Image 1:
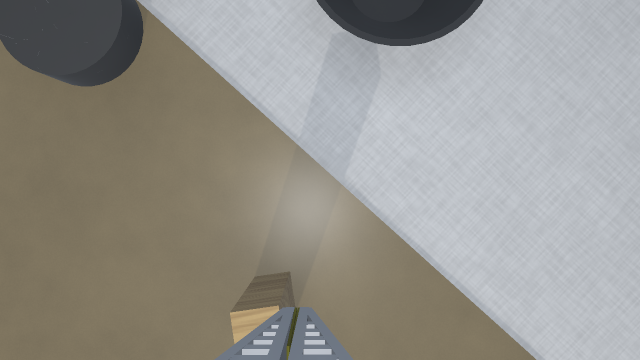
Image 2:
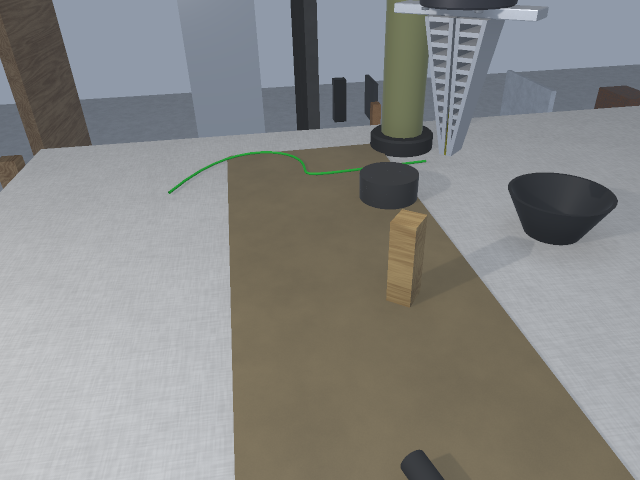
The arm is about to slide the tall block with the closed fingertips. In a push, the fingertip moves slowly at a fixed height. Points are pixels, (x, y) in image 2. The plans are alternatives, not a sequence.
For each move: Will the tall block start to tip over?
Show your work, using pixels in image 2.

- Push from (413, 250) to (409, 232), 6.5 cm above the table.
Center of mass: (406, 259)
The push is 6.5 cm up, and the edge of the base is 1.4 cm past the center of mass.
Tipping takes table friction over about 0.2, and most tables have more.
Answer: Yes

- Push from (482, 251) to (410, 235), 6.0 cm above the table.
Center of mass: (406, 259)
The push is 6.0 cm up, and the edge of the base is 1.1 cm past the center of mass.
Tipping takes table friction over about 0.2, and most tables have more.
Answer: Yes
